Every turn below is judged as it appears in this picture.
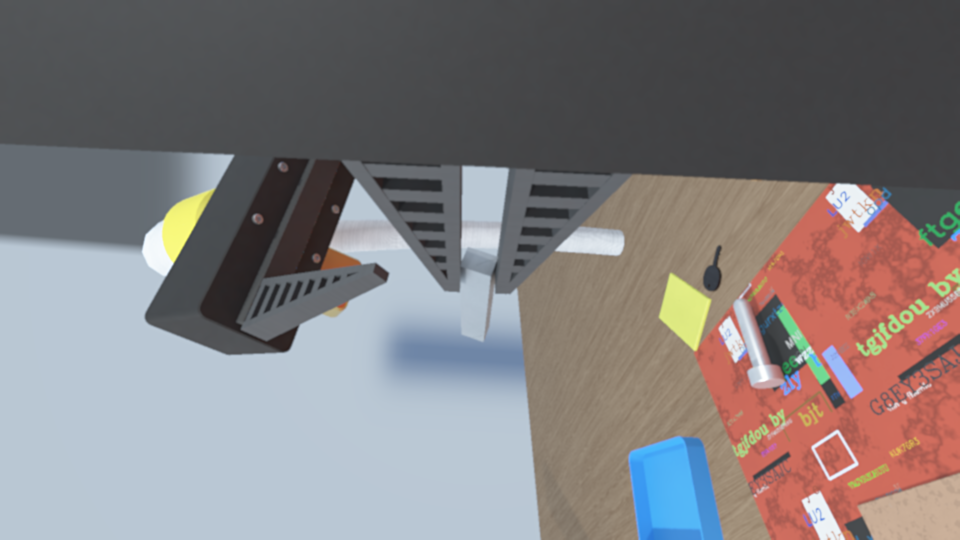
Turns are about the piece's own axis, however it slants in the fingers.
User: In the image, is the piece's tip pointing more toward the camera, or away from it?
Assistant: away

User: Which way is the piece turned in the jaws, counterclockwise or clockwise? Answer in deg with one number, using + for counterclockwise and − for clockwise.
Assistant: -18
